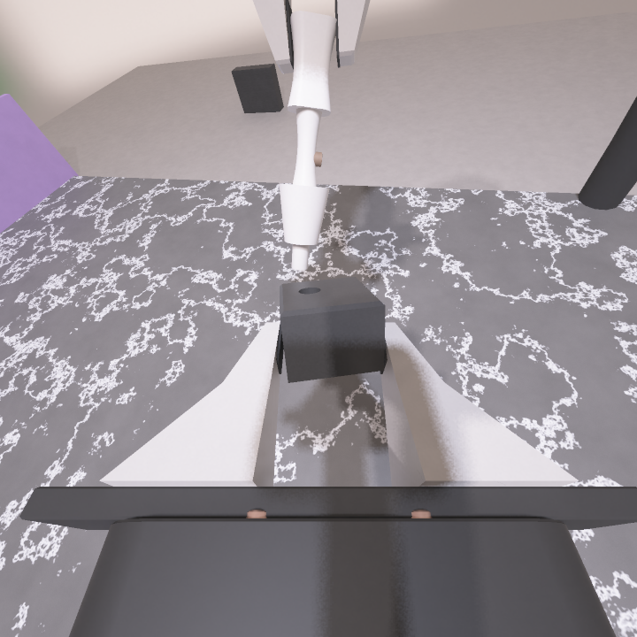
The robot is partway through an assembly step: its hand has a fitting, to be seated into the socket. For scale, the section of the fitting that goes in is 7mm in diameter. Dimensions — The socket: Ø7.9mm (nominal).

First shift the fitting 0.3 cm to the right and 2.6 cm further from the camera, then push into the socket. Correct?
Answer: No. That move goes the wrong way. Tilt the fitting's tail end 8.6 degrees to the left, pivoting on its leading end. Move the fitting 0.3 cm to the right and 2.6 cm nearer to the camera. Then slide it straight in.
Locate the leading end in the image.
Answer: (299, 268)
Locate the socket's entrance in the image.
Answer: (309, 290)
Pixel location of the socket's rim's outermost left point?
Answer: (298, 291)
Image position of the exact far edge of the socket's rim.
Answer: (309, 287)
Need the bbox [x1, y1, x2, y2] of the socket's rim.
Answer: [298, 287, 320, 294]
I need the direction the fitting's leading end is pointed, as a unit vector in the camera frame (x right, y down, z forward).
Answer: [-0.08, 0.91, 0.40]
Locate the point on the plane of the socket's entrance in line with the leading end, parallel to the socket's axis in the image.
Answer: (300, 274)
